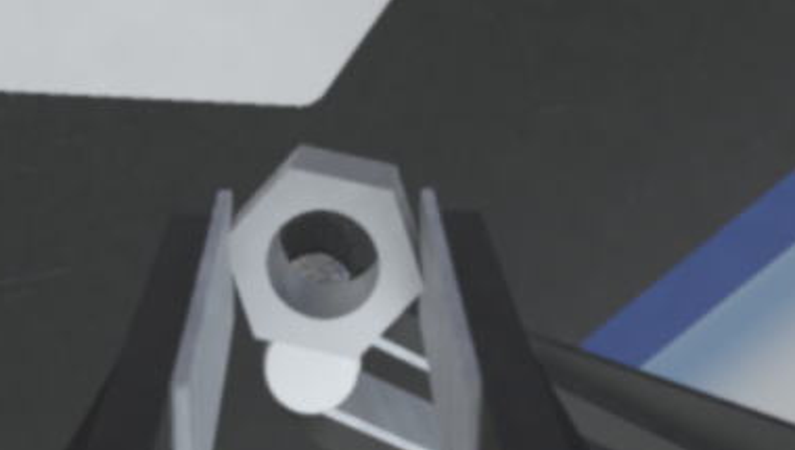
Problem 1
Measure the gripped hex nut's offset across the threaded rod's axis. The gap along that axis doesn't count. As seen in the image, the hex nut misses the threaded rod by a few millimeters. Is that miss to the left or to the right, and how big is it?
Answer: To the right, 2.4 mm
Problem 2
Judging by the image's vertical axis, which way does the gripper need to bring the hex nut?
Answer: Down
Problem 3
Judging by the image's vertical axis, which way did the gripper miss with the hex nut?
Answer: Up
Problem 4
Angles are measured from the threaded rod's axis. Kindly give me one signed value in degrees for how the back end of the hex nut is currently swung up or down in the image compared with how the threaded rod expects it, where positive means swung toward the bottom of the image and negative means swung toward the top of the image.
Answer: +8.4°
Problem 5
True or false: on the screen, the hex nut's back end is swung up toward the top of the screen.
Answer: False
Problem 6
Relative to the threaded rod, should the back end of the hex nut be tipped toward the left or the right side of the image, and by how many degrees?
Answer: Toward the right side, 5.5 degrees
